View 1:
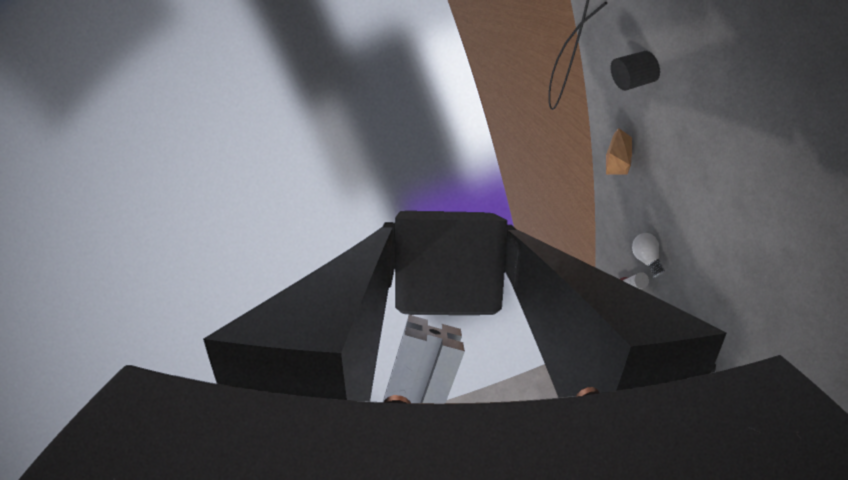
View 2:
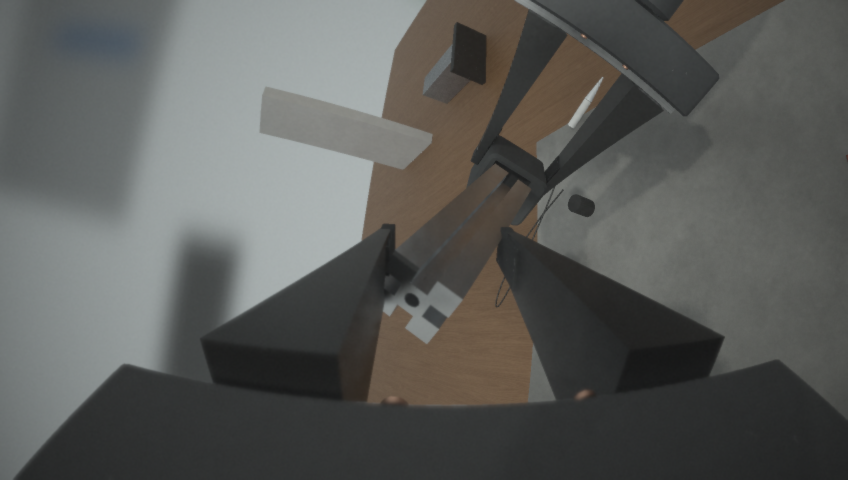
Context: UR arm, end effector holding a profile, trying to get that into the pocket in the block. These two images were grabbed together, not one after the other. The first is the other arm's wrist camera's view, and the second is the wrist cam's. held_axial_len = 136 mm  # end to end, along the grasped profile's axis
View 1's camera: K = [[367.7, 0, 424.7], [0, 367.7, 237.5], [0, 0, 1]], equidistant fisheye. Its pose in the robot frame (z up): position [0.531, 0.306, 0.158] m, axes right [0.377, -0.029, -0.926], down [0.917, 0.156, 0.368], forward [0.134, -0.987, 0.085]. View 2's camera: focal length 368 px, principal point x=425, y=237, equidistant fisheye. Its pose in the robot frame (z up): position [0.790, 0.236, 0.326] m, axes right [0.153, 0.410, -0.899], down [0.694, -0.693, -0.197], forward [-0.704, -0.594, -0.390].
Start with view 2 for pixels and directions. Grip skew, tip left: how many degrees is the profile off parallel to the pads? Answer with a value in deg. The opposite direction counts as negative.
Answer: -25

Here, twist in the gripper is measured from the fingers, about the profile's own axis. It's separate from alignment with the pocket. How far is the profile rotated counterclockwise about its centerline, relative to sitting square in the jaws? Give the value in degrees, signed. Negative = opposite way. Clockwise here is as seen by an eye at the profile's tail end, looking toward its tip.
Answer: -26

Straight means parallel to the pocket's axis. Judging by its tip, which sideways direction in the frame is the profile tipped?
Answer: Right

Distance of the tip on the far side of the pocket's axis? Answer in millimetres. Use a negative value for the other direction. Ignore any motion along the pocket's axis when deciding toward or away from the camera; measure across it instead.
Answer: -2.5

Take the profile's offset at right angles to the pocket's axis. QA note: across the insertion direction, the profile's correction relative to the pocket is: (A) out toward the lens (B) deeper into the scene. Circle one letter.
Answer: B

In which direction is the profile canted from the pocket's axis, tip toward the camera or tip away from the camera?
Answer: away
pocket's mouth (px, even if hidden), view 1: x=437, y=303
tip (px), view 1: x=434, y=331
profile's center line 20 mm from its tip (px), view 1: x=423, y=364
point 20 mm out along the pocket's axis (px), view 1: x=436, y=339
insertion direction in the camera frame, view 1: [0.02, -0.99, -0.16]
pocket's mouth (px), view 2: x=502, y=186
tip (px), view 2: x=502, y=193
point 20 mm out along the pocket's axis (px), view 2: x=501, y=199
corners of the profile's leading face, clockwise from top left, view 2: x=495, y=163, x=531, y=189, x=508, y=221, x=473, y=197
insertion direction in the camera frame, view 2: [0.21, -0.56, 0.80]
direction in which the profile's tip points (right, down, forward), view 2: [0.43, -0.40, 0.81]
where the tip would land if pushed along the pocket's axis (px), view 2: x=502, y=183
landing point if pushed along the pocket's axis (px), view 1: x=435, y=304
